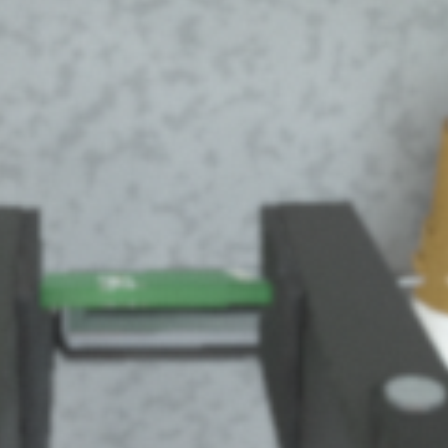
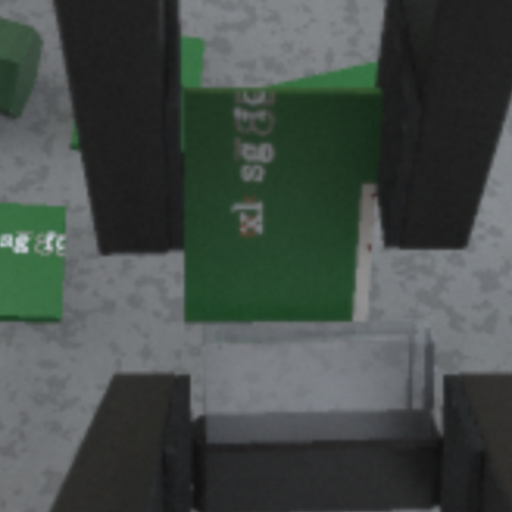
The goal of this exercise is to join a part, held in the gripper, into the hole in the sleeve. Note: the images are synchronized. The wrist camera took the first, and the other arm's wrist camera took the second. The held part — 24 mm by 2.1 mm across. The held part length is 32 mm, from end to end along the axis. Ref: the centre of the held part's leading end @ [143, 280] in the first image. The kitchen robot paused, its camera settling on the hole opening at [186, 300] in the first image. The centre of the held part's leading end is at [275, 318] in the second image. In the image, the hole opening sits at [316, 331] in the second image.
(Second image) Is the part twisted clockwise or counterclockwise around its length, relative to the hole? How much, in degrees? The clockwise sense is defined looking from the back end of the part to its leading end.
0°

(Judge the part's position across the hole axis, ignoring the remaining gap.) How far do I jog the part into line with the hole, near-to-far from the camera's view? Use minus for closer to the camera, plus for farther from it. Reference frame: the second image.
-2.0 mm

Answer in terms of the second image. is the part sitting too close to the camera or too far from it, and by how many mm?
too far from the camera, 2.0 mm

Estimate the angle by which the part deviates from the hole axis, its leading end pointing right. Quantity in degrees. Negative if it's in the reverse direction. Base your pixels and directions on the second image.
-2

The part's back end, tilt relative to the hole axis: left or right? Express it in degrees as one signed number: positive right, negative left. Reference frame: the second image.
2

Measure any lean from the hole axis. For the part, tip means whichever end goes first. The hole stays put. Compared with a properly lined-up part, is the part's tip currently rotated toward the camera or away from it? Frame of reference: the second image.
The tip is rotated 10° away from the camera.

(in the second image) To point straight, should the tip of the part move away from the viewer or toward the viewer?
toward

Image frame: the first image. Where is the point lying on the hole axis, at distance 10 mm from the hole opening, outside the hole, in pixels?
[190, 290]

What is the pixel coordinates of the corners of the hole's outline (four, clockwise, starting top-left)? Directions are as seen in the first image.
[84, 289], [286, 285], [287, 311], [84, 315]

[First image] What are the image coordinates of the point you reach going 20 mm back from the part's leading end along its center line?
[151, 289]

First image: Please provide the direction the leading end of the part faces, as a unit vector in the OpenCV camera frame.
[-0.02, 0.08, 1.00]

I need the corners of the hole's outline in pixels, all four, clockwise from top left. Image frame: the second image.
[220, 328], [410, 324], [414, 333], [221, 337]

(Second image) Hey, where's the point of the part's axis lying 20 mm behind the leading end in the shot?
[280, 180]

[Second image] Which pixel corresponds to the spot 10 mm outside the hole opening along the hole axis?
[317, 258]

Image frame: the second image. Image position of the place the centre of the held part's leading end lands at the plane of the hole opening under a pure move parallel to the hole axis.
[275, 325]

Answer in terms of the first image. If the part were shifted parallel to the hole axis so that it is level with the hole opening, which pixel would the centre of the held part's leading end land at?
[143, 281]

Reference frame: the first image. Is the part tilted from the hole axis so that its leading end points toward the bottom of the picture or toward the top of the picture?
up

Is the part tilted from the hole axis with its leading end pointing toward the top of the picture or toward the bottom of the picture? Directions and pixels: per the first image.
up

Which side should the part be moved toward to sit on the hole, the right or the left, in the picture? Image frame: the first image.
right

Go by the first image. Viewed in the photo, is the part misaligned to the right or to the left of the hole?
Left
